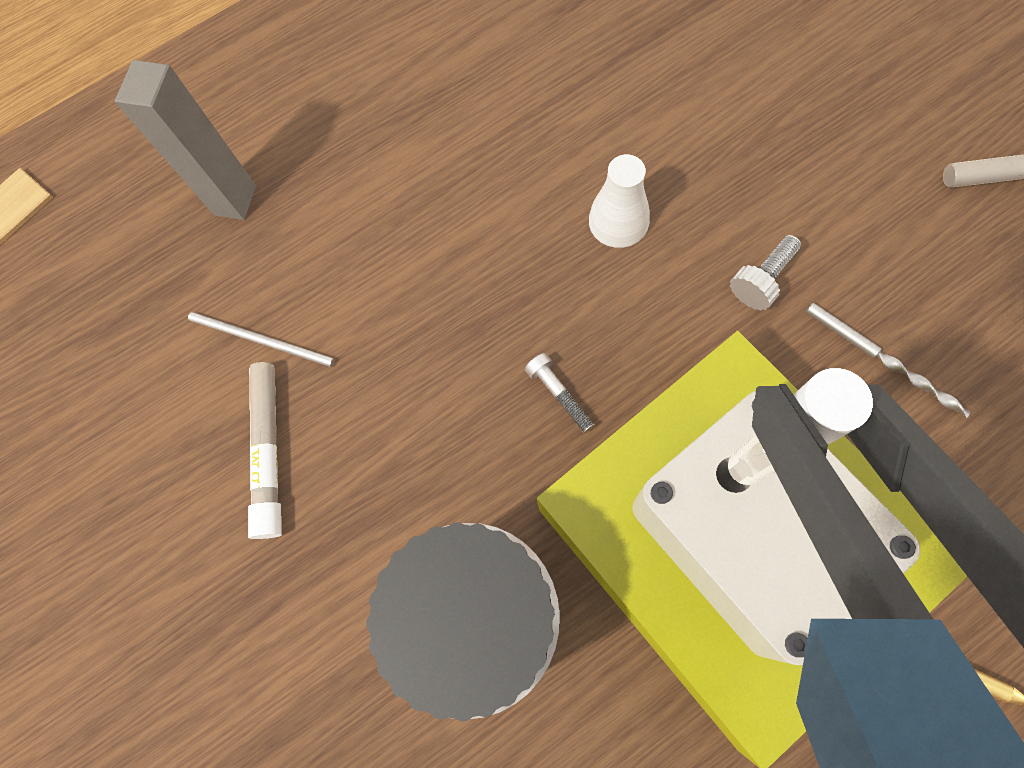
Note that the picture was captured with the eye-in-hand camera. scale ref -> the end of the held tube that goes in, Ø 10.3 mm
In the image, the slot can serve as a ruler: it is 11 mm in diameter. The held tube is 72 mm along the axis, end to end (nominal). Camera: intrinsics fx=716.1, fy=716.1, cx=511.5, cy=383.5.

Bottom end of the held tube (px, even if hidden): (745, 467)
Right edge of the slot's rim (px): (752, 474)
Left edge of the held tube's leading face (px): (729, 467)
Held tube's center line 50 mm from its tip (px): (801, 426)
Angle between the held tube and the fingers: 42 deg
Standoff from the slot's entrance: 13.6 mm
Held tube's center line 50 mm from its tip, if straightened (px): (802, 424)
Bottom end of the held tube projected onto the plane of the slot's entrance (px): (734, 475)
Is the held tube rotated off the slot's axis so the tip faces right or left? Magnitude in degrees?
0 deg
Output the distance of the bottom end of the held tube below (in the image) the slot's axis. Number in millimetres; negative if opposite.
0.3
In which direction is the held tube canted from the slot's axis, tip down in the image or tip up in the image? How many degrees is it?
0 deg
